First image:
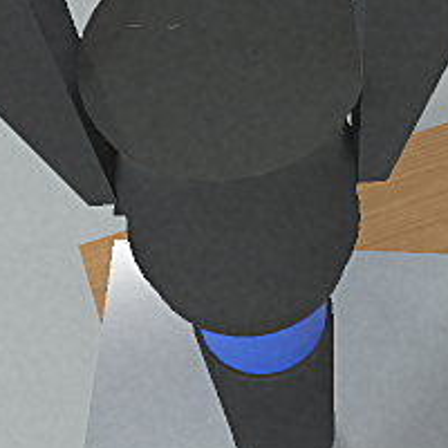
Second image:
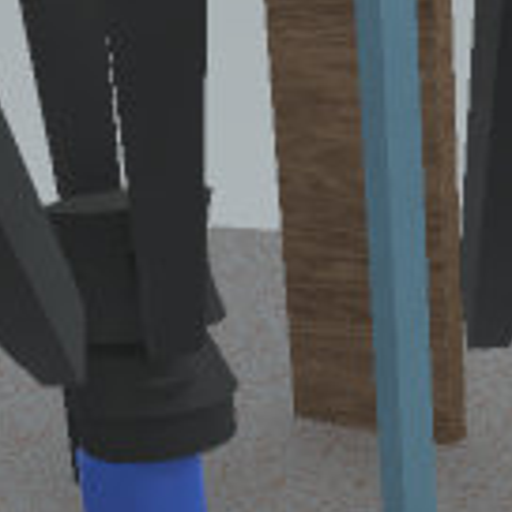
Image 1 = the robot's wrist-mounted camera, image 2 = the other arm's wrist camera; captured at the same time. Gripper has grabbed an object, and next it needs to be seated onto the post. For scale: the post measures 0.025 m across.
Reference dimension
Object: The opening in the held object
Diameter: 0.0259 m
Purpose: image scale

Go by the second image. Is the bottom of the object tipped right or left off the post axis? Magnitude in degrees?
right, 1 deg

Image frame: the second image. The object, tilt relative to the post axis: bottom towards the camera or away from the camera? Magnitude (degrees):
towards, 1 deg

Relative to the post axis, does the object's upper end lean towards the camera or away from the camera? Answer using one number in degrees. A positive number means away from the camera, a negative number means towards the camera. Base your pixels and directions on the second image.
1

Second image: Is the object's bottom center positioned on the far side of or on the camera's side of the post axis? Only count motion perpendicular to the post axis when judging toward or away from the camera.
far side

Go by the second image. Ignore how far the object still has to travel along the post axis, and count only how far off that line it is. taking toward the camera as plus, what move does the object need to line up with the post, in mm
+2 mm
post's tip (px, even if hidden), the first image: (244, 217)
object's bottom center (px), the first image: (246, 242)
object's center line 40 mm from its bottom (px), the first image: (226, 98)
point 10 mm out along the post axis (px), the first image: (238, 187)
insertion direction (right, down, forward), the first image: [0.10, 0.41, 0.91]
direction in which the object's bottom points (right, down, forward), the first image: [0.08, 0.43, 0.90]
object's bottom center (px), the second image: (159, 438)
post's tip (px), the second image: (138, 446)
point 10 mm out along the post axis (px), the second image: (133, 399)
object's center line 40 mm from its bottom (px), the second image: (133, 244)
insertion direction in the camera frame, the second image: [0.08, 0.95, 0.31]
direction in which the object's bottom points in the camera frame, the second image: [0.10, 0.95, 0.30]
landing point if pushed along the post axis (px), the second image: (159, 441)
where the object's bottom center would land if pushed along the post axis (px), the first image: (246, 243)
